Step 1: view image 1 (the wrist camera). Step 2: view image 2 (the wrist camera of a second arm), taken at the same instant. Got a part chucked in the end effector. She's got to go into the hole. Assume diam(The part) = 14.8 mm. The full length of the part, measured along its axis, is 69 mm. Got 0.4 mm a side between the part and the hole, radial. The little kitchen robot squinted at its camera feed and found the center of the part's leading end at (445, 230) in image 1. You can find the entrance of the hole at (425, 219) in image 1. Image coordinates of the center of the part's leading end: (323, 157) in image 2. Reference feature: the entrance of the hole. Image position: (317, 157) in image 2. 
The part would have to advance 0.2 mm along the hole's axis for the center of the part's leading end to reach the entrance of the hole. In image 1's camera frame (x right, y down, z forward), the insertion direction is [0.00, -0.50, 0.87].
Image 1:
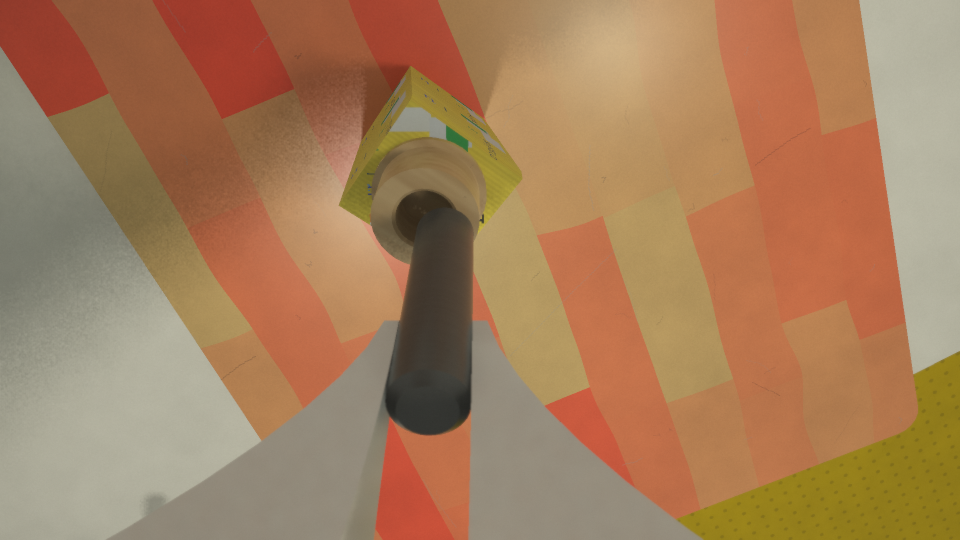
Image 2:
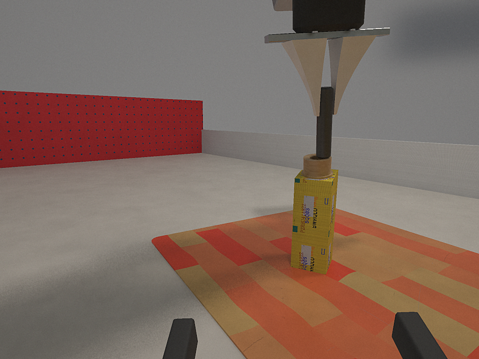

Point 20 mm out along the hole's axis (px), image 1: (418, 256)
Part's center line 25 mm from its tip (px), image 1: (440, 279)
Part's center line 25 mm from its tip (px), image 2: (324, 133)
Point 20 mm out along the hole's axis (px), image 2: (317, 138)
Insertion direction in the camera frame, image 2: [0.07, 0.94, 0.34]
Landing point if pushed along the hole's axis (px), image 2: (323, 157)
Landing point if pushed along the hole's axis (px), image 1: (445, 230)
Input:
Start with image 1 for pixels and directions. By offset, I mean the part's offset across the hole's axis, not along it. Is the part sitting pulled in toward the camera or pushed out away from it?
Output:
Pushed out away from the camera, 2.2 mm.
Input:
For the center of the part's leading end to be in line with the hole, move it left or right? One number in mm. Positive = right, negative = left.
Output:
-5.6
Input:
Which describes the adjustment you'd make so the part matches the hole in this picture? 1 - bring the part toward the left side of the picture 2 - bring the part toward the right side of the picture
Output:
1
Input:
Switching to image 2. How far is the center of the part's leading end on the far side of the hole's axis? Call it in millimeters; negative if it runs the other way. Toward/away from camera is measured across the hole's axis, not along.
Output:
-0.5
